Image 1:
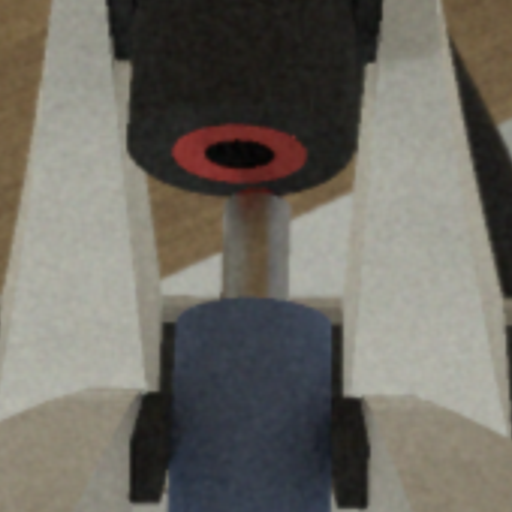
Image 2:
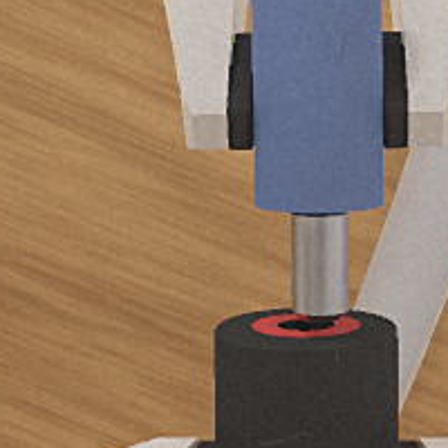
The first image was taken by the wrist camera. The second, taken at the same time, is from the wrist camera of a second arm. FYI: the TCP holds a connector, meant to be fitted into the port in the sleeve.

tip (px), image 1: (257, 197)
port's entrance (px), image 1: (239, 154)
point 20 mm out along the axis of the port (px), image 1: (231, 395)
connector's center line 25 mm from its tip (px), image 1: (249, 502)
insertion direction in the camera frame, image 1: [0.02, -0.86, 0.50]
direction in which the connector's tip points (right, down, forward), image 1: [0.02, -0.86, 0.50]
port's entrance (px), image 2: (305, 325)
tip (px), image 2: (320, 318)
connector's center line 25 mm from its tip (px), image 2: (317, 58)
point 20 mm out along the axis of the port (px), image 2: (303, 125)
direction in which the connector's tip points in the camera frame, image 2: [0.01, 1.00, 0.07]
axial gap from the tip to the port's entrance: 2 mm
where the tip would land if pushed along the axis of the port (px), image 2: (320, 335)
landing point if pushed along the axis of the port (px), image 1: (258, 178)
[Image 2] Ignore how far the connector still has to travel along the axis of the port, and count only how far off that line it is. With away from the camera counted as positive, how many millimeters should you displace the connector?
5 mm
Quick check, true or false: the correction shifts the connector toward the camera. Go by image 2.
False
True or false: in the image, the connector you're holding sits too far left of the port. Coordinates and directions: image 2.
False
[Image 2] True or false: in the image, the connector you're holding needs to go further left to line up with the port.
True
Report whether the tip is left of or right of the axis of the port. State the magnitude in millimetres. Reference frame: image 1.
right, 2 mm
